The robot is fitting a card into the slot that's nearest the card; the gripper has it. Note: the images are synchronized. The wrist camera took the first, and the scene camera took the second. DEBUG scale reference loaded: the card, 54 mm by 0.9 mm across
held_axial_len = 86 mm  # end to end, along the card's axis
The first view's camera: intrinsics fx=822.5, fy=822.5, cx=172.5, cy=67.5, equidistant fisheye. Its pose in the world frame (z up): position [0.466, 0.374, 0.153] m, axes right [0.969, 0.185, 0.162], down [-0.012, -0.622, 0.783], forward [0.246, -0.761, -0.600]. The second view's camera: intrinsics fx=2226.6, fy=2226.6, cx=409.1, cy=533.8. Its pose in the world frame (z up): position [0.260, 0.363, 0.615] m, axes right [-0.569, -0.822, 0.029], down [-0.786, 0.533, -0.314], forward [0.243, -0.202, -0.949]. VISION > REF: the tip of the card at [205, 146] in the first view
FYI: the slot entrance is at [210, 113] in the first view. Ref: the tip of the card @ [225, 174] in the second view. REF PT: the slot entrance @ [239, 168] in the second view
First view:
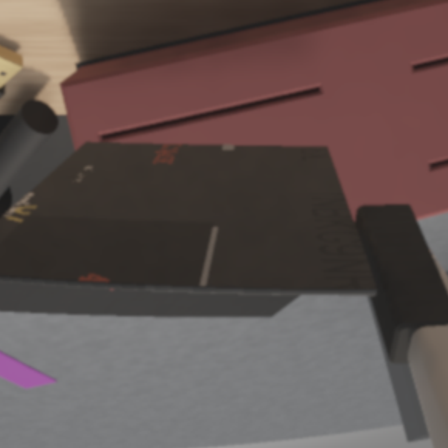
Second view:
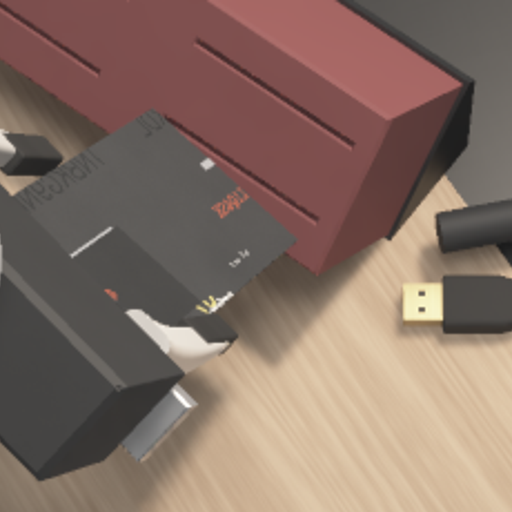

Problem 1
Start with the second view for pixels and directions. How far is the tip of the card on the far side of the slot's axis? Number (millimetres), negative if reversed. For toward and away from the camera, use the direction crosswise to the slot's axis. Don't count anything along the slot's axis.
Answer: -5

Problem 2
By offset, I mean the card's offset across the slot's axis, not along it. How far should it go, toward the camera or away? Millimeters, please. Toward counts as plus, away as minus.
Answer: -5 mm

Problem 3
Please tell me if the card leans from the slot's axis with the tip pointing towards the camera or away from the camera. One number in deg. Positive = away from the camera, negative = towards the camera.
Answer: 4

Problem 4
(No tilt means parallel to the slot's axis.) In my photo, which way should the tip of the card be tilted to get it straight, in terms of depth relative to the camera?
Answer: Toward the camera

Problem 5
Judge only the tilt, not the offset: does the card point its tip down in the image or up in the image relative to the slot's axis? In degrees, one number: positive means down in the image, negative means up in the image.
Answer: -5

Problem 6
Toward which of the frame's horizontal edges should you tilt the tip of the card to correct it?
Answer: Toward the bottom edge

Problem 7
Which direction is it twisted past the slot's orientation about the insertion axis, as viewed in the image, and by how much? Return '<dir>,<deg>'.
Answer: clockwise,13

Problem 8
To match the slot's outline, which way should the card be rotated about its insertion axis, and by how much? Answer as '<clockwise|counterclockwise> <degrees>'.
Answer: counterclockwise 13
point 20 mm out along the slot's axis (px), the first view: [215, 126]
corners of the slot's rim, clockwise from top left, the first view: [104, 134], [316, 87], [317, 92], [105, 139]
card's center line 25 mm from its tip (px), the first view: [195, 172]
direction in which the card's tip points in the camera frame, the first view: [0.11, -0.11, 0.99]
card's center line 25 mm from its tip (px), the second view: [188, 201]
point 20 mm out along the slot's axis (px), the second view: [204, 185]
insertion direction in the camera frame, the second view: [0.42, -0.36, 0.83]
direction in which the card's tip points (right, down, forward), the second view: [0.33, -0.43, 0.84]
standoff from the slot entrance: 16 mm
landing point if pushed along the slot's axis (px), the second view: [253, 161]
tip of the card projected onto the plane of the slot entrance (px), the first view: [202, 134]
